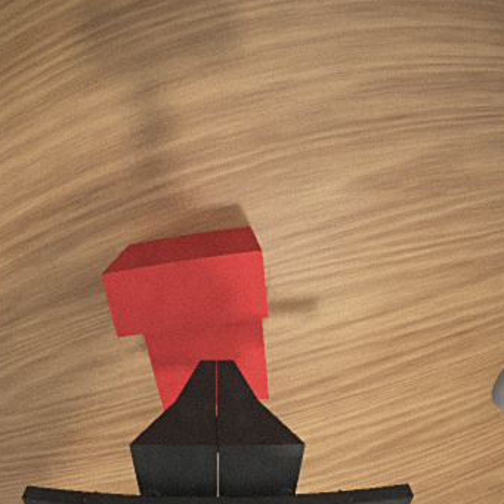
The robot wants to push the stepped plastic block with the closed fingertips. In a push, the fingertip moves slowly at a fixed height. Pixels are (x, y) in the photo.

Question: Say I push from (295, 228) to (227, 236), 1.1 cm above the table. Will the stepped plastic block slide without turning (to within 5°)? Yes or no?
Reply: No
